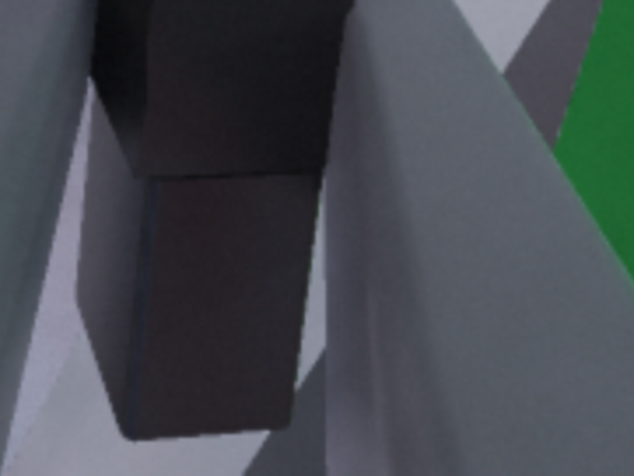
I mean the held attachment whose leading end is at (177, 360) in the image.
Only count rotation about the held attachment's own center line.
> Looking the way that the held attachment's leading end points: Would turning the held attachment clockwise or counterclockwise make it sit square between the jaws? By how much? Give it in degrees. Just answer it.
Clockwise, 20°

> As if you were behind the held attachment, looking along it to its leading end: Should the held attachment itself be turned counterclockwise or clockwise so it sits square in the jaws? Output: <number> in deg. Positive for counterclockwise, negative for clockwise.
-20

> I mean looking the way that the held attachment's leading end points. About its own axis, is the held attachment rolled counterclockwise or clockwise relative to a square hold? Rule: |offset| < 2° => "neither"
Counterclockwise

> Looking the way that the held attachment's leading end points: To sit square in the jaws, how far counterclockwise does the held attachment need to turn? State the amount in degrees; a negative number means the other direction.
-20
